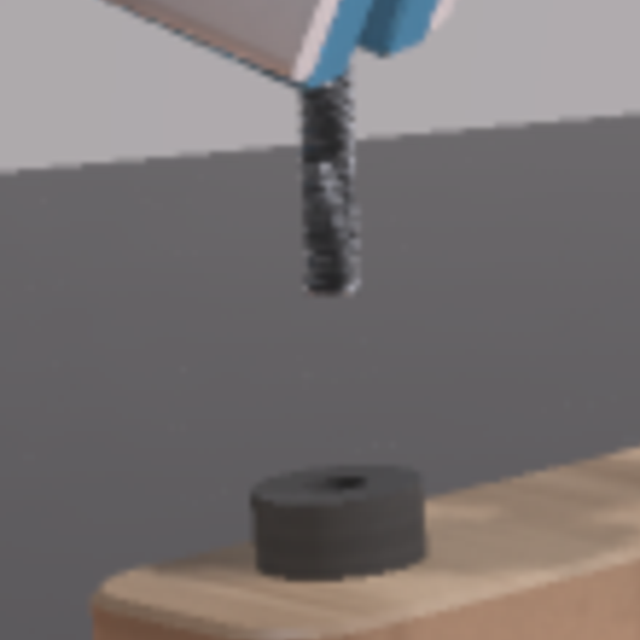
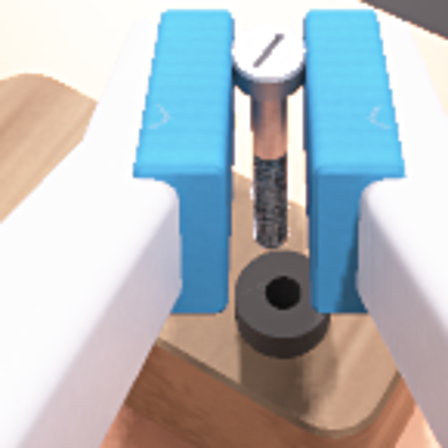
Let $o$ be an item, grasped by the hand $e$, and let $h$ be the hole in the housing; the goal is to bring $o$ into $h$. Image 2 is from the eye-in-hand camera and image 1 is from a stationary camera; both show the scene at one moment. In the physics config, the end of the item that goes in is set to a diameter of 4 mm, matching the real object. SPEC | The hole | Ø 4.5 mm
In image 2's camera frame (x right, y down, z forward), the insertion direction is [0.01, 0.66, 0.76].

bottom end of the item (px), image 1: (331, 292)
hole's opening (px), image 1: (336, 484)
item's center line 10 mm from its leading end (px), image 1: (327, 152)
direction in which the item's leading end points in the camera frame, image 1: [-0.01, 0.98, 0.18]
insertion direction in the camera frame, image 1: [0.03, 0.98, 0.17]
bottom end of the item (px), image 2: (270, 236)
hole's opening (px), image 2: (283, 292)
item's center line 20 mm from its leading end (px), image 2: (269, 131)
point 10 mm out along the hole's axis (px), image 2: (283, 252)
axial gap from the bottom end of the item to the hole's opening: 13.6 mm
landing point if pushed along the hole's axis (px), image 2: (270, 292)
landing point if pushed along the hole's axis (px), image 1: (345, 479)

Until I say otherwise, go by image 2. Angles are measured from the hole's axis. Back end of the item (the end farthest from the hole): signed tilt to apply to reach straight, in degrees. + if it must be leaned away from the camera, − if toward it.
-3°

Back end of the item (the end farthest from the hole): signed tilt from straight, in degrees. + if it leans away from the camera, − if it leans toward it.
3°

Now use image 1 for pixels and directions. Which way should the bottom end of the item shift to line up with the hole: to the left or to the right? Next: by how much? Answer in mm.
left, 0.6 mm

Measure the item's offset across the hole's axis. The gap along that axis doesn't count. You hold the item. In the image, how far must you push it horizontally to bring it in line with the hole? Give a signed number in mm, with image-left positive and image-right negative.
+0.6 mm

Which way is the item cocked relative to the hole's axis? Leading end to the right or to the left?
left

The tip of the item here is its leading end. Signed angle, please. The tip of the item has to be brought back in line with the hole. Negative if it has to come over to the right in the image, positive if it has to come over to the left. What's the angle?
-3°
